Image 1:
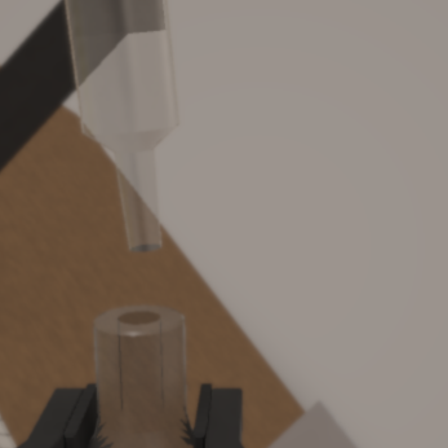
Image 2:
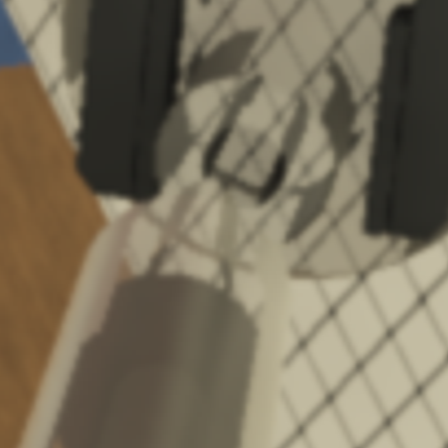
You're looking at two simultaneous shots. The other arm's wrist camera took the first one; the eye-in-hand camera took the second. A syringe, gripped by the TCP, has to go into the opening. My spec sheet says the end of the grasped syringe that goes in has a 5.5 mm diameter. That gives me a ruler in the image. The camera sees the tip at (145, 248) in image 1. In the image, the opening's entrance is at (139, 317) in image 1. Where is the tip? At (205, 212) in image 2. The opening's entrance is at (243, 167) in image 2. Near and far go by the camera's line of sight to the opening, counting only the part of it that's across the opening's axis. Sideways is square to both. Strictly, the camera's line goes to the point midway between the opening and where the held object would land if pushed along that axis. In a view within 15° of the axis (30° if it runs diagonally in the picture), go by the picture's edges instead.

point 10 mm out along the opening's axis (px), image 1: (136, 249)
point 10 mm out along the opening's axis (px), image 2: (223, 211)
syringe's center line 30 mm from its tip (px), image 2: (166, 375)
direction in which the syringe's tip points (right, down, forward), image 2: [0.00, -0.30, 0.95]
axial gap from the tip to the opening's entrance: 10.1 mm
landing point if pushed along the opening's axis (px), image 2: (227, 168)
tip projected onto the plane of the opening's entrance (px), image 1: (147, 317)
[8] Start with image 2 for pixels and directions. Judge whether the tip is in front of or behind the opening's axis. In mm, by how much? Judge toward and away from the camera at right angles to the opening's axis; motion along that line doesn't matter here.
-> behind, 0.6 mm
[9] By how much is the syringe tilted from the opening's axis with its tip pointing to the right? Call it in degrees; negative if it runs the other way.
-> -4.1
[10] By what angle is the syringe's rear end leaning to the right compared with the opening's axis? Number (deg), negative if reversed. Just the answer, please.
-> 4.1
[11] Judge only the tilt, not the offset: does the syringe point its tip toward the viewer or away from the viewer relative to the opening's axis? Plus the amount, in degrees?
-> away, 2.1°
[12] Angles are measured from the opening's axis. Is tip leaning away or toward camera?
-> away
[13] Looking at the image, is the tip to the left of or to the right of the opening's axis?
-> left
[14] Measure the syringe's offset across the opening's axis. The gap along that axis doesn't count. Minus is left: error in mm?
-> -1.0 mm
